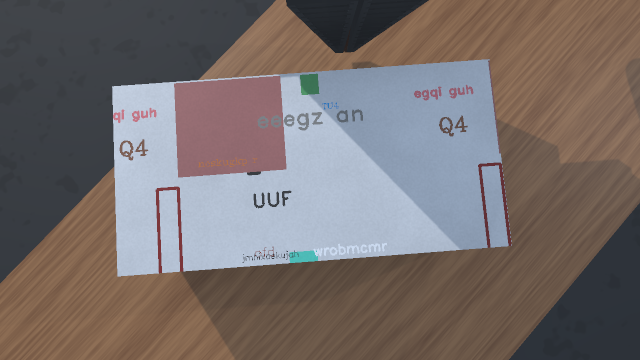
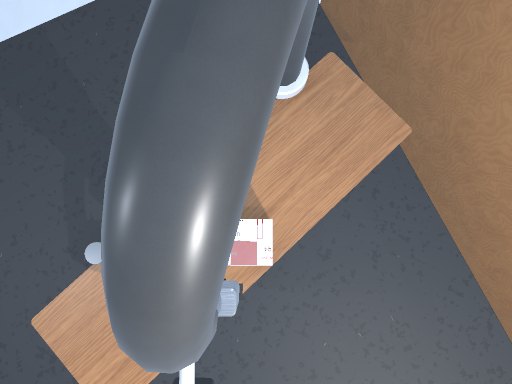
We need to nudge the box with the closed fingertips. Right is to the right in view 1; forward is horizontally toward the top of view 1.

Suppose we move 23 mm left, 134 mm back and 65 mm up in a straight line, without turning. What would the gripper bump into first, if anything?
The box
